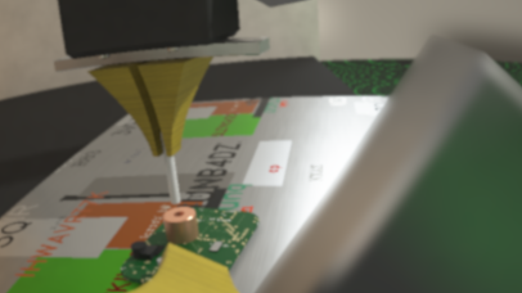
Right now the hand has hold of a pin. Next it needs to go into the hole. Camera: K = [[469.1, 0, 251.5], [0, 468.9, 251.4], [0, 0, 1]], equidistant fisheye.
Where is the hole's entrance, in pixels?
[178, 213]
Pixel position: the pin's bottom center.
[175, 202]
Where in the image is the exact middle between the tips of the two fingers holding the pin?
[167, 153]
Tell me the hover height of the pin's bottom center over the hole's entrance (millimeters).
7.2
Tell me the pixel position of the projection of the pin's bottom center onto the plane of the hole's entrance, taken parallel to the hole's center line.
[177, 214]
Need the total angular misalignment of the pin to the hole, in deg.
1.0
